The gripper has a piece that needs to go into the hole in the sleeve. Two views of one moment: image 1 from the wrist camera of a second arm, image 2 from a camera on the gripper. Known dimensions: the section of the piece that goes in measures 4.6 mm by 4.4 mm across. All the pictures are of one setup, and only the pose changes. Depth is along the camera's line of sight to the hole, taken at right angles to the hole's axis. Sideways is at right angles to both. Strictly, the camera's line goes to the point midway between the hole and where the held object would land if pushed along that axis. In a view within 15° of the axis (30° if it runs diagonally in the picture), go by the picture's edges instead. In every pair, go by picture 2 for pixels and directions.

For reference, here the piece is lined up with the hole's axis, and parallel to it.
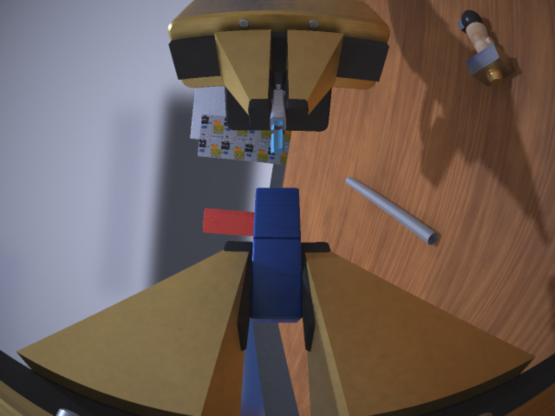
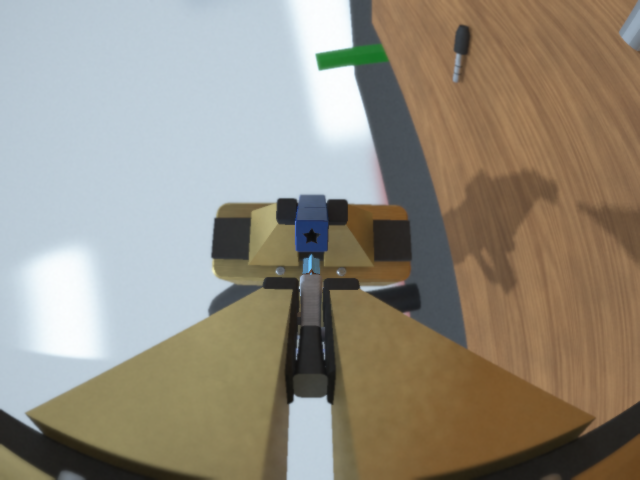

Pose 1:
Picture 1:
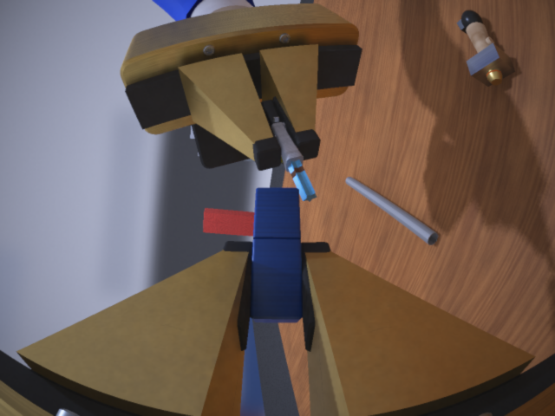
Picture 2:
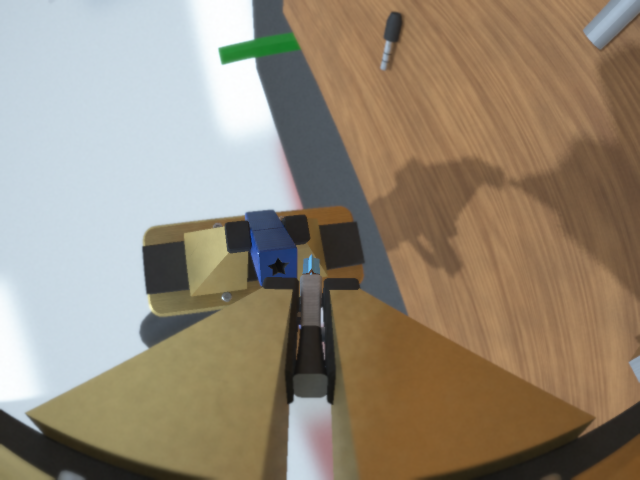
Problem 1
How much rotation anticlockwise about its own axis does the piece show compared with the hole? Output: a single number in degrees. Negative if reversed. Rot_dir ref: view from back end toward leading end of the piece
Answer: 0
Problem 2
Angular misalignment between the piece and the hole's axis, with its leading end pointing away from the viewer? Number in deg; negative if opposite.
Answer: 9
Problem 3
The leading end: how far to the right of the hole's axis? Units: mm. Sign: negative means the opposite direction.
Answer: 9
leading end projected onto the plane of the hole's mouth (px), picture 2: (310, 259)

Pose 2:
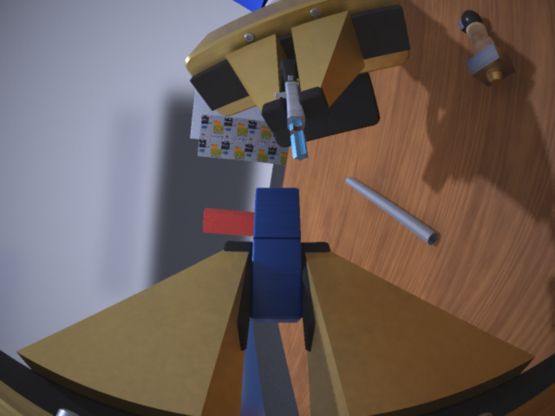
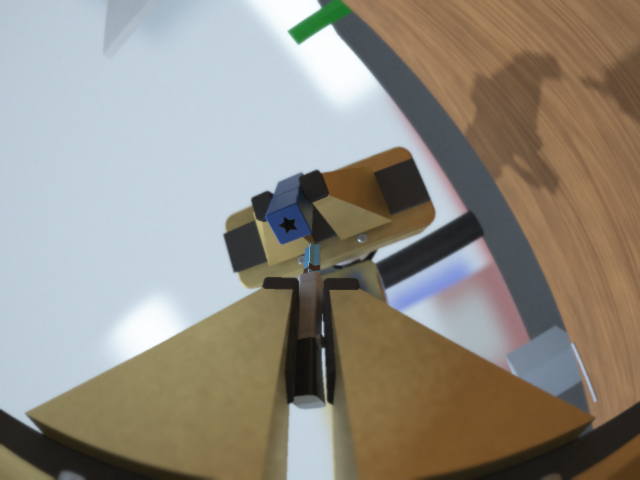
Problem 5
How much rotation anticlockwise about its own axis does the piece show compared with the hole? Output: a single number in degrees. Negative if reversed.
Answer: -2
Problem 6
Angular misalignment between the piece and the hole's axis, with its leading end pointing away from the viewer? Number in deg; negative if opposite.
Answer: -8
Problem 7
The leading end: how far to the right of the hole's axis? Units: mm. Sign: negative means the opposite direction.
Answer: 8
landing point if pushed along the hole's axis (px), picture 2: (314, 229)

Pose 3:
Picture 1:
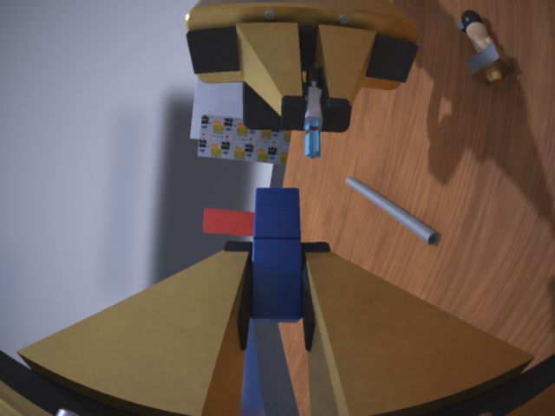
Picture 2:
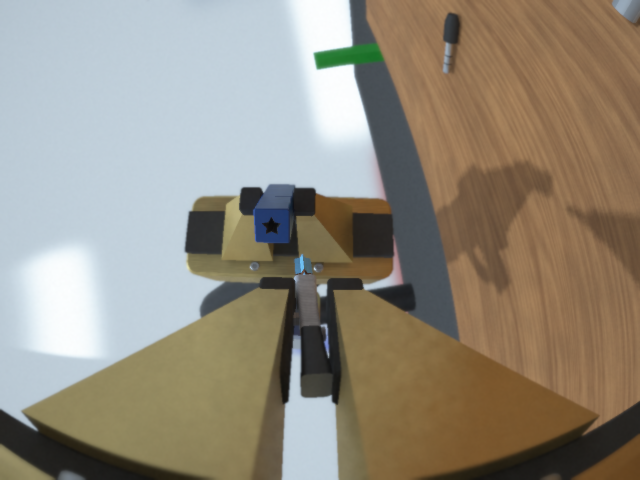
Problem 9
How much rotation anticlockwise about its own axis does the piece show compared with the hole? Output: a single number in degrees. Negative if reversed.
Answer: 0
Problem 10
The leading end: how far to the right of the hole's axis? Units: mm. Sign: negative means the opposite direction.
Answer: 11
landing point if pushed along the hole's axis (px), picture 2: (303, 244)

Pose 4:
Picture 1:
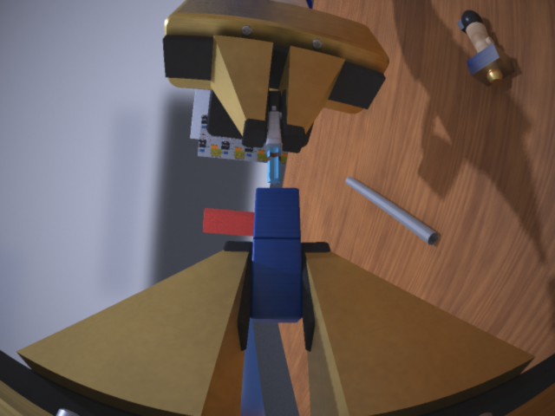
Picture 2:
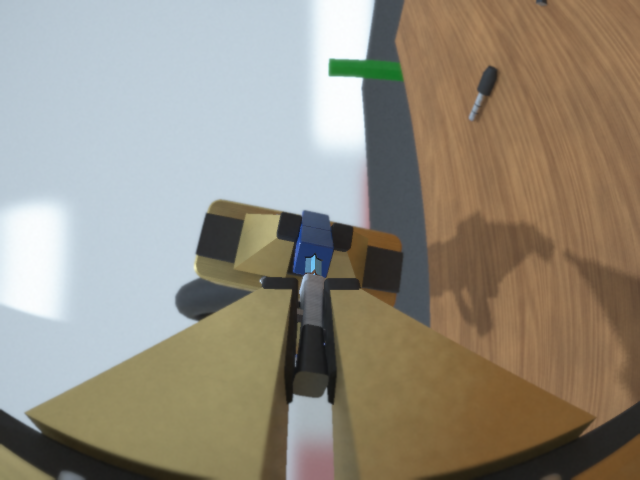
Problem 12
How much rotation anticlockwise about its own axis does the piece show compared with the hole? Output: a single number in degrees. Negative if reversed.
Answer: -1
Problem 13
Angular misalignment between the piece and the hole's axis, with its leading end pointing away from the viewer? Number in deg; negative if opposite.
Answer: 0
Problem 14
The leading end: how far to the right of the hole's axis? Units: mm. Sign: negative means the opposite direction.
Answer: 0
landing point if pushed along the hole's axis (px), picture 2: (313, 248)
